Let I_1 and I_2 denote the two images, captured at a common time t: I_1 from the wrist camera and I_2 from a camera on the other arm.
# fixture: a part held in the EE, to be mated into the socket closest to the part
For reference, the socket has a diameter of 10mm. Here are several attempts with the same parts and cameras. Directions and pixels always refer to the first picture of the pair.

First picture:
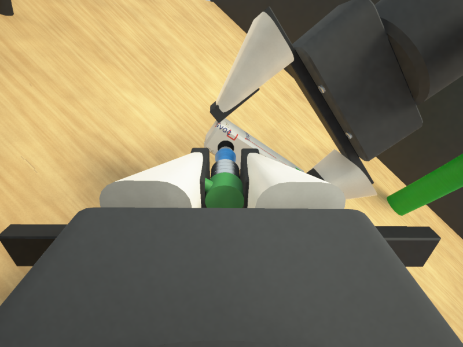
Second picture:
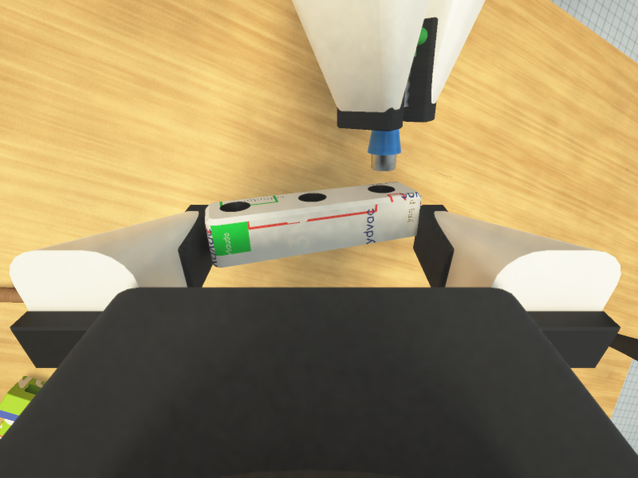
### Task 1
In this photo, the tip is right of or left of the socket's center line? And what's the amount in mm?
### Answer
0.0 mm

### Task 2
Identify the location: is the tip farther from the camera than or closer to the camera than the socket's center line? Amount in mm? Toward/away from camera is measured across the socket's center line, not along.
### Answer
0.3 mm closer

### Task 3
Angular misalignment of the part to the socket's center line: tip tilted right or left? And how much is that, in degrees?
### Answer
0°

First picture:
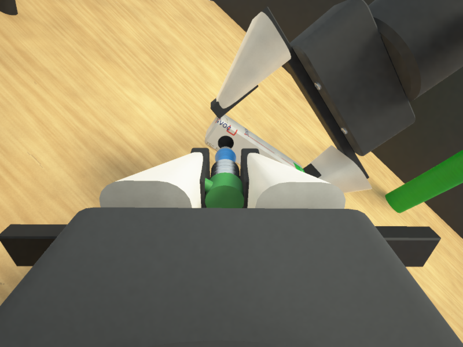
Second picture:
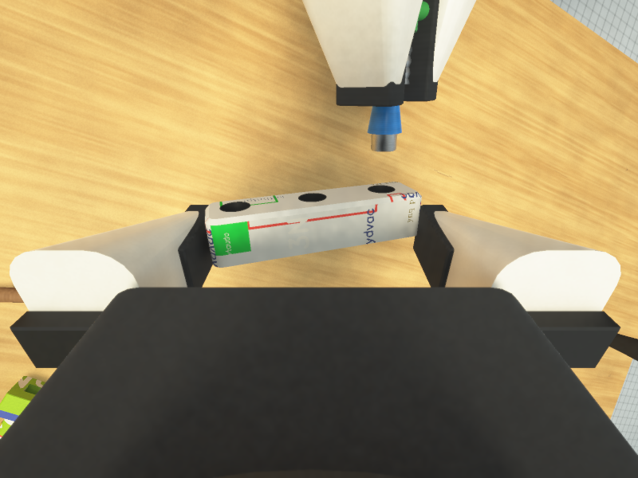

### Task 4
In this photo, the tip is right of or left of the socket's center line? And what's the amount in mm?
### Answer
0.0 mm

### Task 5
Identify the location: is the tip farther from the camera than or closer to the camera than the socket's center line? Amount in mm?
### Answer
0.0 mm

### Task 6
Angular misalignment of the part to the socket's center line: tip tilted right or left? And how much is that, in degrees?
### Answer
0°
